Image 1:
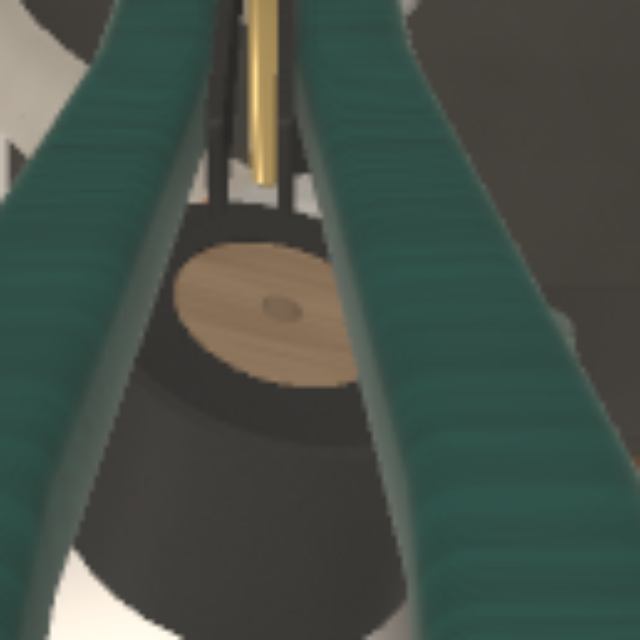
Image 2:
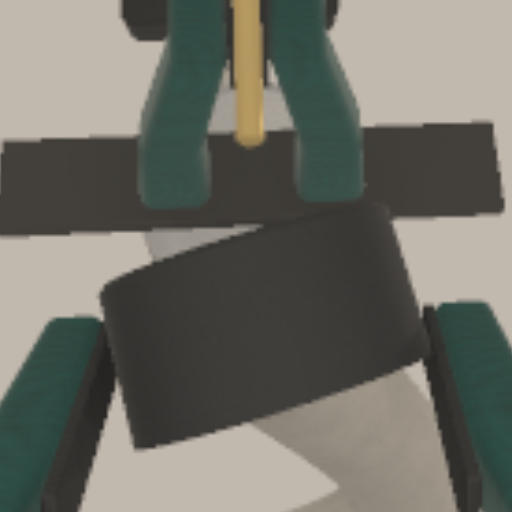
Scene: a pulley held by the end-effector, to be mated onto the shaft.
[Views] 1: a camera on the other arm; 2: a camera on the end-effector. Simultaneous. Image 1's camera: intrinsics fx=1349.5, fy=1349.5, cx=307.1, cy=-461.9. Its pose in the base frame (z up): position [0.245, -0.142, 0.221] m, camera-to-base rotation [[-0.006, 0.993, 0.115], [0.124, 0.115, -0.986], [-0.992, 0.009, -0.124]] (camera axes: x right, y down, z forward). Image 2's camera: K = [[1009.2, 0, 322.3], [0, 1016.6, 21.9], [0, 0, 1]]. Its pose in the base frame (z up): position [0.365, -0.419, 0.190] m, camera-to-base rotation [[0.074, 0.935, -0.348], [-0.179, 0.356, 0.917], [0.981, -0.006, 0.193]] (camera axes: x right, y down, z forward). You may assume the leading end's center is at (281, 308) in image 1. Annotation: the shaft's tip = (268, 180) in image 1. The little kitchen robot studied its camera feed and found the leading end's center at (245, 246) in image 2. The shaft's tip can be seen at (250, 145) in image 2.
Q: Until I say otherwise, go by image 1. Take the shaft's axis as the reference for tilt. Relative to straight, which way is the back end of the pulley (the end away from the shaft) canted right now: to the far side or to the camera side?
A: Camera side
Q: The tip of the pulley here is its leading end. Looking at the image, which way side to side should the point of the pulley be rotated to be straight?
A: Left
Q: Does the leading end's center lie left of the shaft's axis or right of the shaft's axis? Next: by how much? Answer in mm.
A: Right, 1.1 mm
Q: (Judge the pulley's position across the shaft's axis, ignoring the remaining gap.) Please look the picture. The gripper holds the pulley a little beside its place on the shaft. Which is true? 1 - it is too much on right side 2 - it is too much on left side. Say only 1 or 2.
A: 1
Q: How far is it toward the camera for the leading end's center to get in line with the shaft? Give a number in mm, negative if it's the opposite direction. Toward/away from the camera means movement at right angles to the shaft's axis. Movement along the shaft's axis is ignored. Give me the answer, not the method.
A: -1.2
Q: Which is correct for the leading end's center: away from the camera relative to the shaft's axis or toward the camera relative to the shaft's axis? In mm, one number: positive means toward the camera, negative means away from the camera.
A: 1.2
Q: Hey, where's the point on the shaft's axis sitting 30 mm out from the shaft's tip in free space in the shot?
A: (273, 436)
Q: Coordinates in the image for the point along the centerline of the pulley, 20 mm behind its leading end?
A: (240, 481)
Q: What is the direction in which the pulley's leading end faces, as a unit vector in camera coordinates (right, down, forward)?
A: [0.22, -0.97, -0.05]
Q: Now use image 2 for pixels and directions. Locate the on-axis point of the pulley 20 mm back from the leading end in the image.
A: (284, 393)
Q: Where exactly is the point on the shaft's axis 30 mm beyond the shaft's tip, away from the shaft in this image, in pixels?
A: (257, 367)
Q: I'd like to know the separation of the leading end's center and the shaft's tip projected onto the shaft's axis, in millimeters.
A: 14.0 mm
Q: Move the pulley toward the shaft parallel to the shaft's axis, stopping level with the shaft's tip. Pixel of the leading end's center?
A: (242, 147)
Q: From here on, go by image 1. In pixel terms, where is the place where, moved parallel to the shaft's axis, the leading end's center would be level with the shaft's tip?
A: (279, 186)
